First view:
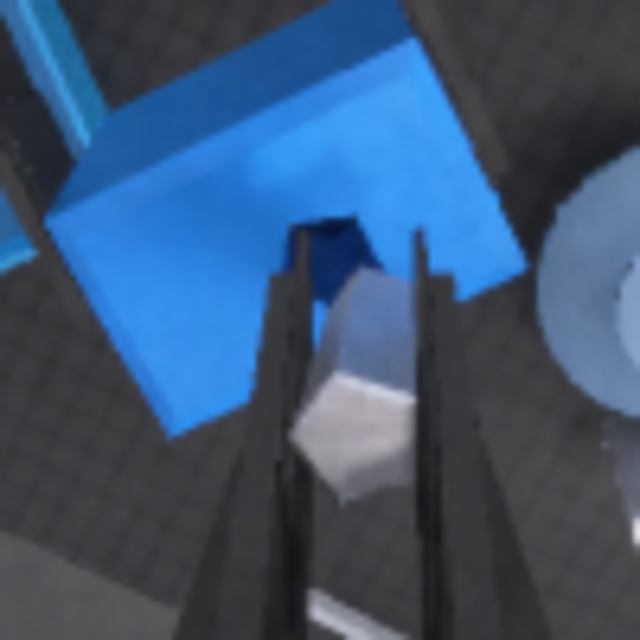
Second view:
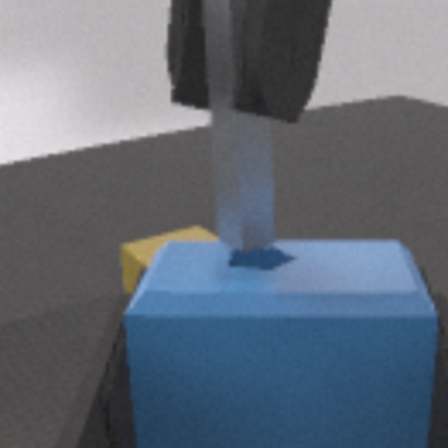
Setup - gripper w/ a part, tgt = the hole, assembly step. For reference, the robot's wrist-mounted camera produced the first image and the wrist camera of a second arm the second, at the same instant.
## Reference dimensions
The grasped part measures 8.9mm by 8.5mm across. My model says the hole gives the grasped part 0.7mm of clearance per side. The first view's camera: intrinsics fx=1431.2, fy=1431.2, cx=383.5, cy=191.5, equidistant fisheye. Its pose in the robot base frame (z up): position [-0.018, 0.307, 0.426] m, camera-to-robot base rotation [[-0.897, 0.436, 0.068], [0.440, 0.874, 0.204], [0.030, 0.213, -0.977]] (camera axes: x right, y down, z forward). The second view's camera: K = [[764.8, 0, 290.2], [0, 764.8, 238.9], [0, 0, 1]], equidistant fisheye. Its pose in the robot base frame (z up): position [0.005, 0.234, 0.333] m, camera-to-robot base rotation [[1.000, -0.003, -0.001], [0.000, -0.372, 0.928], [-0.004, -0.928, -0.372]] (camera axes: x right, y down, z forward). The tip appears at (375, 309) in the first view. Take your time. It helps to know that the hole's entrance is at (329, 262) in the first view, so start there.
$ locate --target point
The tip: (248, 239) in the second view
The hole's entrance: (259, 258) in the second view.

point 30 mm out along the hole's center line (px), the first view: (337, 383)
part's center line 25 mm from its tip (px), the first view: (368, 358)

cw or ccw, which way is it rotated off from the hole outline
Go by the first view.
cw
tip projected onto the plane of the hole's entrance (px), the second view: (248, 245)
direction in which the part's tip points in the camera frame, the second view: [0.02, 0.87, 0.50]

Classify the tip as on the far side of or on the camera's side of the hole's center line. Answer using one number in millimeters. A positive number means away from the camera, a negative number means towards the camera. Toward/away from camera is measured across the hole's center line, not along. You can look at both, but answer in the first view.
+5.1

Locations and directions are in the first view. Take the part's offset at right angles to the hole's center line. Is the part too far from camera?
Yes

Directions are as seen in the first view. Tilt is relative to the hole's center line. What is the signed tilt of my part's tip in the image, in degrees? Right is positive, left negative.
3°

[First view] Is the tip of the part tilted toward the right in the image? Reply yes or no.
yes
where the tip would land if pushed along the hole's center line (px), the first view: (375, 305)
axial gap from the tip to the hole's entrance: 0.9 mm
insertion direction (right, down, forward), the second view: [0.00, 0.95, 0.31]

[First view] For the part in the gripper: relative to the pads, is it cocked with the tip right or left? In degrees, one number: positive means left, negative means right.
-1
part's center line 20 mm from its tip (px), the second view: (242, 120)

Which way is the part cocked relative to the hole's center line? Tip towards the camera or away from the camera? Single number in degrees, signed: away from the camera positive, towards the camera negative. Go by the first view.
+12

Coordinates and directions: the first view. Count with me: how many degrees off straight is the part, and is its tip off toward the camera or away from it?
12 degrees, away from the camera.

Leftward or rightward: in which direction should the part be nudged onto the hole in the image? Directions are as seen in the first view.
Leftward

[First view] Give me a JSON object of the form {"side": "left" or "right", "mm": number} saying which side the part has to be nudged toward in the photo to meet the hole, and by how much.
{"side": "left", "mm": 4.1}
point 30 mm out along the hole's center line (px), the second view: (257, 56)

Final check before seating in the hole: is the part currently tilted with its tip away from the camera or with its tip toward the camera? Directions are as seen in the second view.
It is tilted with its tip 12° away from the camera.

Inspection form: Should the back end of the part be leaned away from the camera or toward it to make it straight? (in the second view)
The back end should be leaned 12° away from the camera.
